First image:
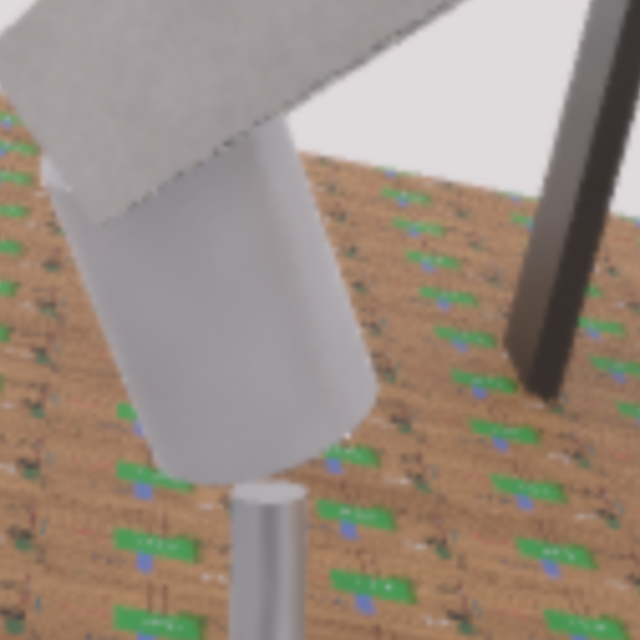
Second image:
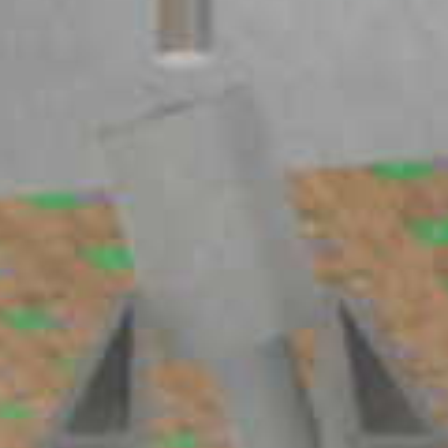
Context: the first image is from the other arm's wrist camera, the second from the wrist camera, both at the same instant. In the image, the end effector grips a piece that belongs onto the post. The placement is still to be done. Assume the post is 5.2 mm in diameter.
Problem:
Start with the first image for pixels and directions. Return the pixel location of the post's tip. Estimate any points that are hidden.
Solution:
[268, 491]
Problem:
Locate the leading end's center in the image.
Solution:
[265, 421]
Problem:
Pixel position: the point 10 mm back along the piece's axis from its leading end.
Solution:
[218, 295]
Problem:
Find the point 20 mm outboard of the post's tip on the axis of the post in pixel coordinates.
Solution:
[271, 200]
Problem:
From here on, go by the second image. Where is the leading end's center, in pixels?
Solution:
[172, 107]
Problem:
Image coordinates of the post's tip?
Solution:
[186, 58]
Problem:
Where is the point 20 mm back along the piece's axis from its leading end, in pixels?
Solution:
[236, 310]
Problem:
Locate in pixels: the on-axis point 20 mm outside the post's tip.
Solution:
[187, 270]
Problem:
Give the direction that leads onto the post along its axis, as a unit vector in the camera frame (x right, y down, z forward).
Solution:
[0.01, -0.98, 0.20]
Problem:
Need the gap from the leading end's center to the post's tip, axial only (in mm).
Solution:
4.5
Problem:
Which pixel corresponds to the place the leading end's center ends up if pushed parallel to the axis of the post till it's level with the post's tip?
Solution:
[172, 60]
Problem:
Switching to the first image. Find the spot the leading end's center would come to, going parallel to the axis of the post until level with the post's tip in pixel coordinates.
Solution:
[265, 485]
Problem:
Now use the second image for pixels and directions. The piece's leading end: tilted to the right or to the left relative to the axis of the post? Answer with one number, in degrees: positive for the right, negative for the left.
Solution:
-17
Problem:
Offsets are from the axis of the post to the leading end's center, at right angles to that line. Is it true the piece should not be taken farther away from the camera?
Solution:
Yes
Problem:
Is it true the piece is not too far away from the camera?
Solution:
No
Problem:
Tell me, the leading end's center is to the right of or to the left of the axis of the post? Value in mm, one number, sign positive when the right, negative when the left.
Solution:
-1.3
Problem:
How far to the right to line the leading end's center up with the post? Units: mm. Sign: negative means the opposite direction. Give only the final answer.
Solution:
1.3
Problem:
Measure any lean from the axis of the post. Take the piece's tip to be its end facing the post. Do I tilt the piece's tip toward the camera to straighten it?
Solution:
No.
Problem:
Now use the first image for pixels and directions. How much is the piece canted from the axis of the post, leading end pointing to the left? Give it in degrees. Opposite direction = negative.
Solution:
-18
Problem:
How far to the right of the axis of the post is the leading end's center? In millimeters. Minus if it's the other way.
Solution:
-0.2
